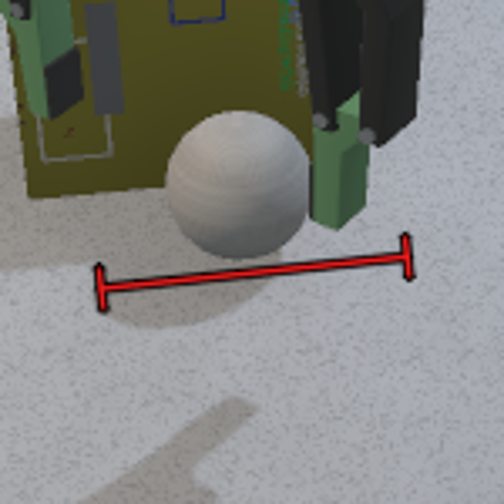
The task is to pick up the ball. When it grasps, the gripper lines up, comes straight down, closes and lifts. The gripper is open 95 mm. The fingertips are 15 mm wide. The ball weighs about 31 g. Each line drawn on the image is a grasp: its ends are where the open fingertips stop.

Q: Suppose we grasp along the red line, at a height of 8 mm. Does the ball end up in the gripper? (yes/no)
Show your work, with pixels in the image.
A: Open fingertips: (101, 288) and (407, 256)
Way in: clear.
The fingers overlap it by 29 mm from their tips.
They only catch its edge, so the first finger pushes it aside.
Answer: no
